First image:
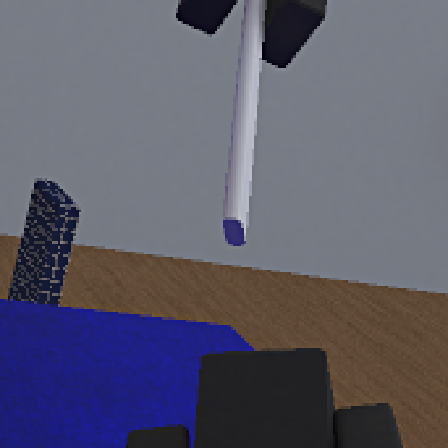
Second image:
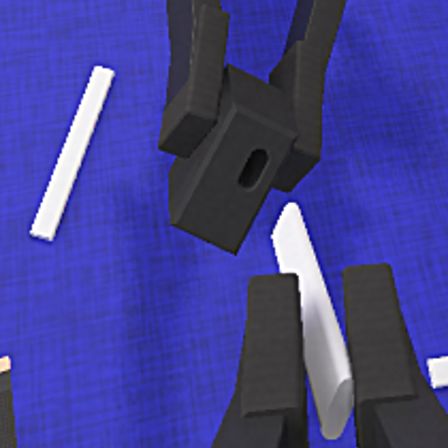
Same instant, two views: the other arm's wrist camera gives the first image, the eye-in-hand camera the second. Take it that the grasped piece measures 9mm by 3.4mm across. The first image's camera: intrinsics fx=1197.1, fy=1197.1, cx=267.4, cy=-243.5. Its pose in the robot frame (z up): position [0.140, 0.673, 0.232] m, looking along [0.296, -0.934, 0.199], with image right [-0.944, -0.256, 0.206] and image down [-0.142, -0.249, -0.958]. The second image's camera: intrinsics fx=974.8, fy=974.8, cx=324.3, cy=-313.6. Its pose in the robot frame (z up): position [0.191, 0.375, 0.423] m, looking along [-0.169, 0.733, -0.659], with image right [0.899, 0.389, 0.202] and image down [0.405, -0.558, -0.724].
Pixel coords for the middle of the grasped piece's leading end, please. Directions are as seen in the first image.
[234, 232]
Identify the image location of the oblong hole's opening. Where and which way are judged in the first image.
[254, 388]
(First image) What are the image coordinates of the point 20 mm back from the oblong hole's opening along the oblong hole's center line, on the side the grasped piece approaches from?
[258, 269]
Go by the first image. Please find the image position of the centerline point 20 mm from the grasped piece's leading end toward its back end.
[243, 130]
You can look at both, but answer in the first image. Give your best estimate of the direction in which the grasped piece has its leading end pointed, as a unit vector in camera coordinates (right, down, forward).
[-0.07, 0.63, -0.77]
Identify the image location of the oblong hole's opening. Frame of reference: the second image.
[253, 169]
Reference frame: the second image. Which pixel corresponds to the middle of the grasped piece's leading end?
[285, 223]
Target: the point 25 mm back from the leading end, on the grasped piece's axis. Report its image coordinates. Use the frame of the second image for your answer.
[301, 275]
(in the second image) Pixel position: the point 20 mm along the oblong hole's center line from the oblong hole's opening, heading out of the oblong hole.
[262, 209]
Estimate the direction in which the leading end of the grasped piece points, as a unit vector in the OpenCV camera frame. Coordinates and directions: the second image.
[-0.16, 0.13, 0.98]
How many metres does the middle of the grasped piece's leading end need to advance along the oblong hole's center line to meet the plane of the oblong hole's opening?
0.026 m
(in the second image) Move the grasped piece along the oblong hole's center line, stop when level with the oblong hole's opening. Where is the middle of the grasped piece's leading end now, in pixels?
[272, 169]
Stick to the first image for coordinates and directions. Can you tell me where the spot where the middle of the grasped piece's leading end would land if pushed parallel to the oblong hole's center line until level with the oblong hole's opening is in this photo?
[225, 383]
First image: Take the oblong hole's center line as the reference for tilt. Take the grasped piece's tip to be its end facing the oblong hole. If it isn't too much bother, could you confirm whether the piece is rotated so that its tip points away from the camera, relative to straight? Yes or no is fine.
Yes
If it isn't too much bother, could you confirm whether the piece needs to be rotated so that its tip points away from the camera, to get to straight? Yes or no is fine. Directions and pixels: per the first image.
No
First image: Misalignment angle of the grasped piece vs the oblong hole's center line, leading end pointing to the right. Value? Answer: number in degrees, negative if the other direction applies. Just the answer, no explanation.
-2
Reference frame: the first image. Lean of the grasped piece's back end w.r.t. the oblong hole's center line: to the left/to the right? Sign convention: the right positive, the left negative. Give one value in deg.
2
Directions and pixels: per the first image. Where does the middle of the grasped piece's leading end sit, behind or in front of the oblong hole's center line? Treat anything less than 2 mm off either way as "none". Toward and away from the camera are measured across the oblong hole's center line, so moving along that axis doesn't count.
none
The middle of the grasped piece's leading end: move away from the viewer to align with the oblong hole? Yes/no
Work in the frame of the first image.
Yes
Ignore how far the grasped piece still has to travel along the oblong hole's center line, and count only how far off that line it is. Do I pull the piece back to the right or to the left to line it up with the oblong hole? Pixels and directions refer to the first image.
right
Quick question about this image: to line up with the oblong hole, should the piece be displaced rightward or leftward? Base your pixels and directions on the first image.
It should be displaced rightward.
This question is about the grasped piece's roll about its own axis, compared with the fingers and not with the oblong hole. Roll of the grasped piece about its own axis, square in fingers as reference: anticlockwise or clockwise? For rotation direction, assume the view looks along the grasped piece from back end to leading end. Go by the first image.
Clockwise
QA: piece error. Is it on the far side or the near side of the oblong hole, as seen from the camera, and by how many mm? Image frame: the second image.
Far side, 1 mm
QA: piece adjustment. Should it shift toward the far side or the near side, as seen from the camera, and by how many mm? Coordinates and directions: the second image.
Near side, 1 mm
